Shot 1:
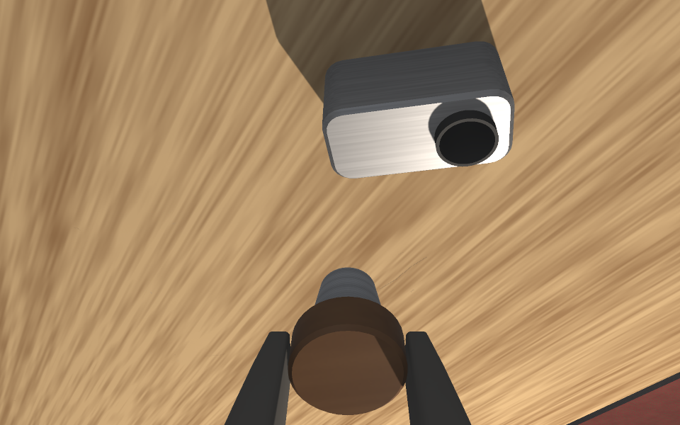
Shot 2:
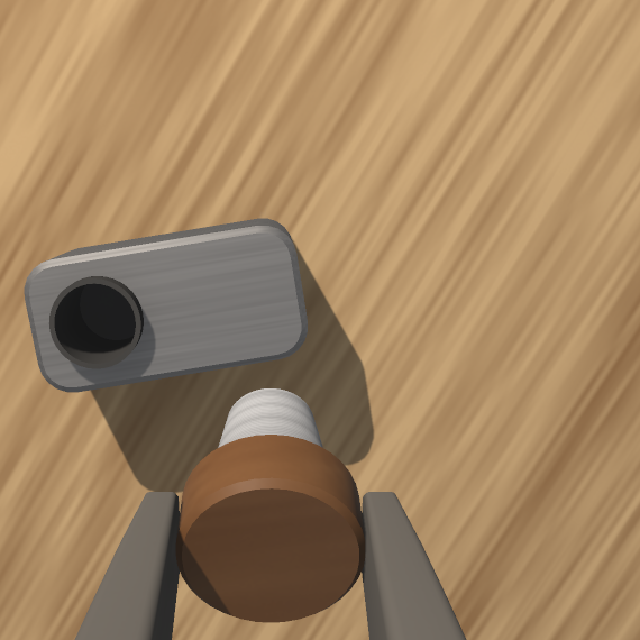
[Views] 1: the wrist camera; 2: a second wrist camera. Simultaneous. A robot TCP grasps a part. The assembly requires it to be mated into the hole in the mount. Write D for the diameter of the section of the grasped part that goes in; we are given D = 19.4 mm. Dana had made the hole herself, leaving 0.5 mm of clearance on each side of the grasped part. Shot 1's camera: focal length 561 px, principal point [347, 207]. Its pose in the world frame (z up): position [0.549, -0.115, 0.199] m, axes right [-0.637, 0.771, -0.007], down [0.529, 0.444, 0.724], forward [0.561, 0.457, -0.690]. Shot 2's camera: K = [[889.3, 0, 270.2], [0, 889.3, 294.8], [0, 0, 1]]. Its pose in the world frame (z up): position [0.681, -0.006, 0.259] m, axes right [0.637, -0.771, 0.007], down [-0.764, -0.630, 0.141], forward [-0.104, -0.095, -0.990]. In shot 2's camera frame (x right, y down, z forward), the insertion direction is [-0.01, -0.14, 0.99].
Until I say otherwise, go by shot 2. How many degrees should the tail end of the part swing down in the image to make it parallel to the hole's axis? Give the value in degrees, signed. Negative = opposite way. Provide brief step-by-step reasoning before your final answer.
Tip at [270, 425]
30 mm back along its center line: [270, 547]
If it were straight, that would be at [272, 486]
The difference has a component of 66.1 px down in the image
At about 6.72 px/mm, that's 66.1 / 6.72 = 9.8 mm
Its tail end leans asin(9.8 / 30) = 19° that way, so its tip points up in the image
Final answer: -19
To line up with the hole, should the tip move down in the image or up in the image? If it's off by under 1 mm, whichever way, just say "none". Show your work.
Tip at [270, 425], hole at [95, 324]
Gap along the axis ≈ 70.0 mm
Pushed straight in, it lands at [268, 345]
Its miss has a component of 22.1 px down in the image
Scale that way ≈ 3.92 px/mm
Offset = 22.1 / 3.92 = 5.6 mm
Final answer: up
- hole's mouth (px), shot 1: [467, 143]
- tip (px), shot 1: [347, 290]
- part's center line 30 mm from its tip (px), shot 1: [347, 368]
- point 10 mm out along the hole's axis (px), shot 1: [471, 161]
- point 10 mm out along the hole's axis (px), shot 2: [87, 331]
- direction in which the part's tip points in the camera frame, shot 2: [0.00, -0.46, 0.89]
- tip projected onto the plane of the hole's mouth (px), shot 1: [349, 130]
